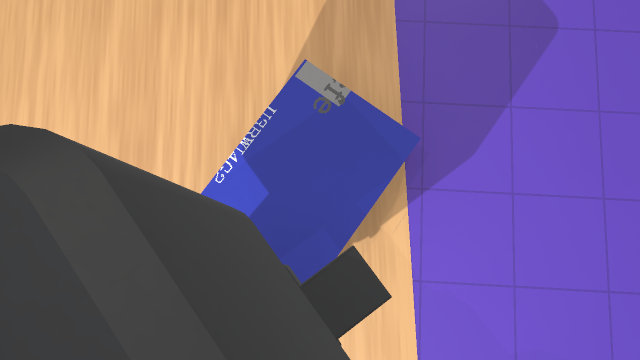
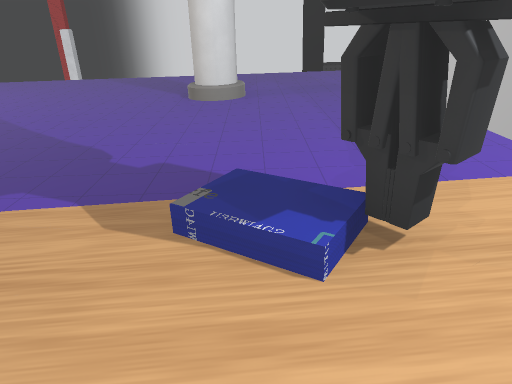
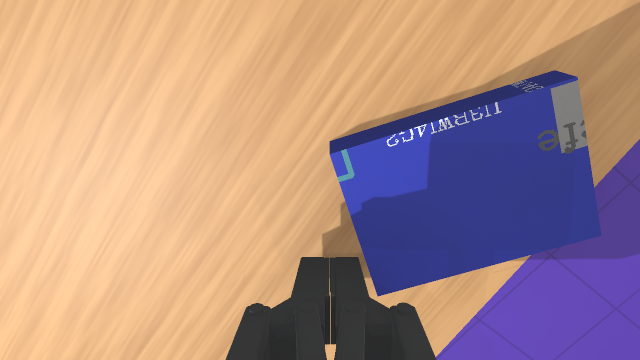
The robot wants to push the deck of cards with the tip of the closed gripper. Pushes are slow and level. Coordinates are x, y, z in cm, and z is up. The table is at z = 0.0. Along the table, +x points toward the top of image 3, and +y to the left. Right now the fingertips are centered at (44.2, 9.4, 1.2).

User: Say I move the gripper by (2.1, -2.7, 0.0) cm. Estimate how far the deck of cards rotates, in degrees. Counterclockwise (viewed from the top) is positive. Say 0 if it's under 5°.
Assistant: 0
